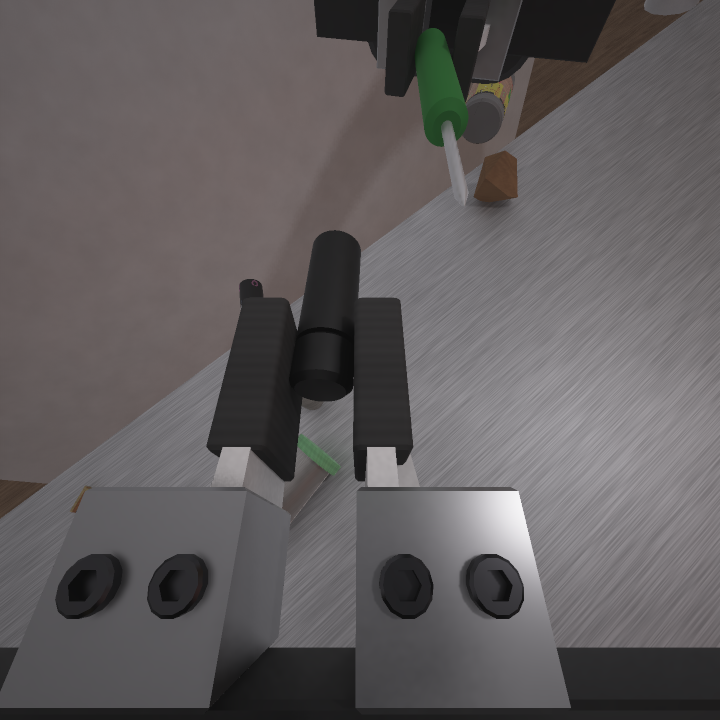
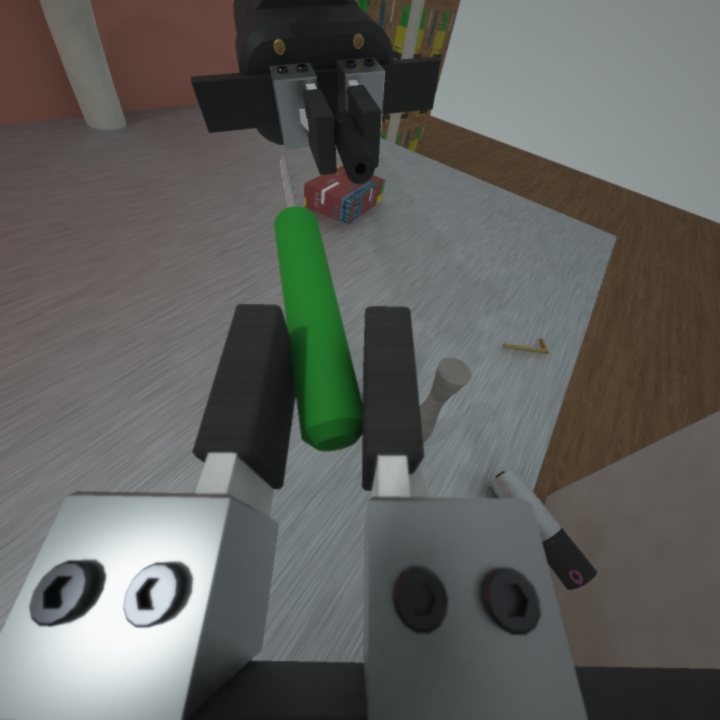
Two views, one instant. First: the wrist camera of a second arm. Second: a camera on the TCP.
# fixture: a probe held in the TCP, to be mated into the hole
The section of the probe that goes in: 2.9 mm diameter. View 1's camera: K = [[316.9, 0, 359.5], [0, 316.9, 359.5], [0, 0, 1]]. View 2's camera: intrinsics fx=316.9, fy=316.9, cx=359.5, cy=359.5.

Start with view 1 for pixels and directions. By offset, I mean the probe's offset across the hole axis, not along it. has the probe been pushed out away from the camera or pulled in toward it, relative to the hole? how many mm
pulled in toward the camera, 5.1 mm
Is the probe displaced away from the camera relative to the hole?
No
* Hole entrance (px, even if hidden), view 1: x=336, y=251
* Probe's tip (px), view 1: x=463, y=206
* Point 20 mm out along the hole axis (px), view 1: x=343, y=197
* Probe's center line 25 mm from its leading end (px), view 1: x=450, y=144
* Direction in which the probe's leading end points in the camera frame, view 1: [-0.04, 0.85, -0.52]
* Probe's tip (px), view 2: x=283, y=156
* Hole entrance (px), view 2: x=360, y=168
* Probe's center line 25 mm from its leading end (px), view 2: x=291, y=202
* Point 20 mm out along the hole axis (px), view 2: x=374, y=201
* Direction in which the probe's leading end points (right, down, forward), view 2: [-0.22, -0.83, 0.51]
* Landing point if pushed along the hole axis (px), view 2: x=282, y=149
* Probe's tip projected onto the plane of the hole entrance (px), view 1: x=466, y=219
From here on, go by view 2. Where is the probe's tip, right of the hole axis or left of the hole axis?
Left
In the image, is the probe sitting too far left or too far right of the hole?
Left
